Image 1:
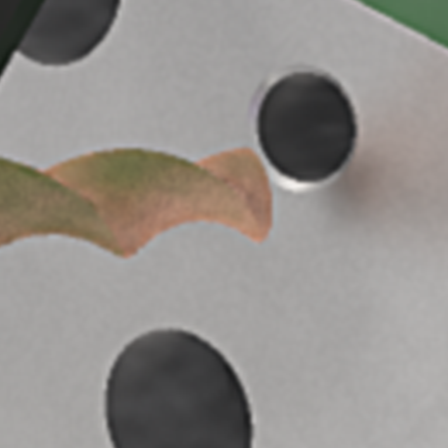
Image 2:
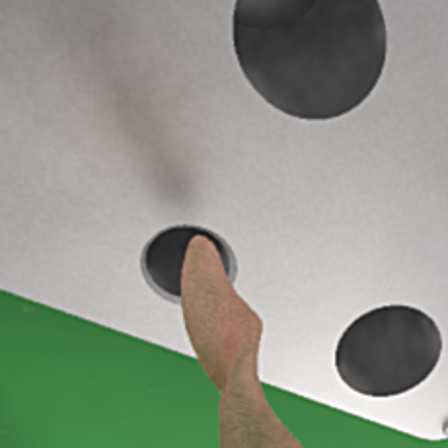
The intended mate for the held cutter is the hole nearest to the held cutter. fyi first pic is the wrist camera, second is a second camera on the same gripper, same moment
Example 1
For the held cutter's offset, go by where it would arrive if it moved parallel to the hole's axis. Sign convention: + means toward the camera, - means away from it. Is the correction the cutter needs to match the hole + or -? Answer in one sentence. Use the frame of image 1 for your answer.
The correction is +.

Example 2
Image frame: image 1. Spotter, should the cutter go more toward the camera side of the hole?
Yes

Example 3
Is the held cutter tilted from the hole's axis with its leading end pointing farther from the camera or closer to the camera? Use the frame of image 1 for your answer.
farther

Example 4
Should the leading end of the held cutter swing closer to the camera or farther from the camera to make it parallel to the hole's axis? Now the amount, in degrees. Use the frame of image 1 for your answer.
closer, 3 degrees

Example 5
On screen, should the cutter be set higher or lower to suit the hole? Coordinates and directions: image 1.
higher

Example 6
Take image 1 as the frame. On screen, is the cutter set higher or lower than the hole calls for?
lower
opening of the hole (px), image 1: [300, 128]
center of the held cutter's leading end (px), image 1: [252, 194]
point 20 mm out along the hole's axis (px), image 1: [207, 139]
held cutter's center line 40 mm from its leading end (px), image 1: [40, 209]
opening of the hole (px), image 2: [190, 267]
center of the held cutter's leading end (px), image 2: [206, 266]
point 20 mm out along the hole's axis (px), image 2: [220, 343]
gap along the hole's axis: 10.3 mm
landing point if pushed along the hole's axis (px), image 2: [190, 228]
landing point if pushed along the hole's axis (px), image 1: [298, 186]
